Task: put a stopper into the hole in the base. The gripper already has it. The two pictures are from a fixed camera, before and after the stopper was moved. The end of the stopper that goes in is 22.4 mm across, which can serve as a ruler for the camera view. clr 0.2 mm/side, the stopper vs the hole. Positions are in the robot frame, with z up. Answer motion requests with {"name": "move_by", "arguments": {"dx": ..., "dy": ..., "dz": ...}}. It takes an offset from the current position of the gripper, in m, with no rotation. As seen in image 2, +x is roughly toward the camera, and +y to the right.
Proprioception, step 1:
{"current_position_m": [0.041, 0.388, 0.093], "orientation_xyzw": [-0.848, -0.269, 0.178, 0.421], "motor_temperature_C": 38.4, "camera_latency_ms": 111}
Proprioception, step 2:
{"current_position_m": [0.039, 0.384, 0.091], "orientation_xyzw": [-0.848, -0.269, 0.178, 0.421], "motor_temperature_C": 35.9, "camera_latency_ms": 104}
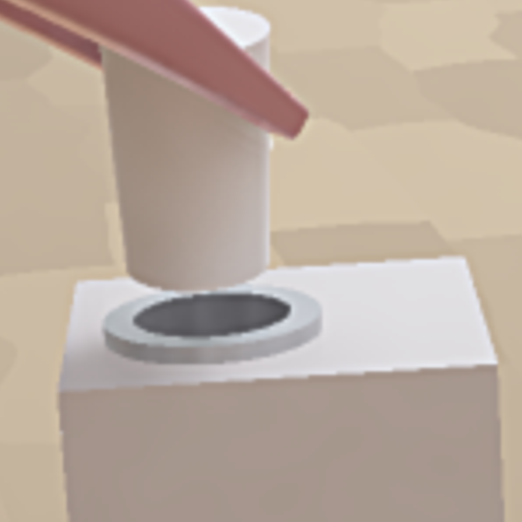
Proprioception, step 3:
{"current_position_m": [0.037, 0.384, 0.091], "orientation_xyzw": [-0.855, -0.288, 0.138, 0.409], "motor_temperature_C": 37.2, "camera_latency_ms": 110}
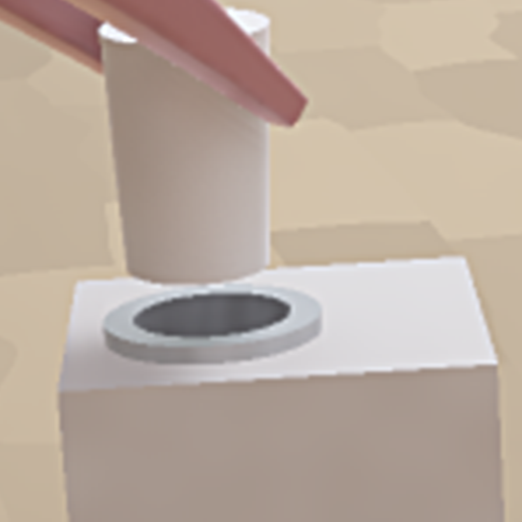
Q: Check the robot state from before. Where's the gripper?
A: [0.037, 0.384, 0.091]

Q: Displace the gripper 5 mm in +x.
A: {"name": "move_by", "arguments": {"dx": 0.005, "dy": 0.000, "dz": 0.000}}
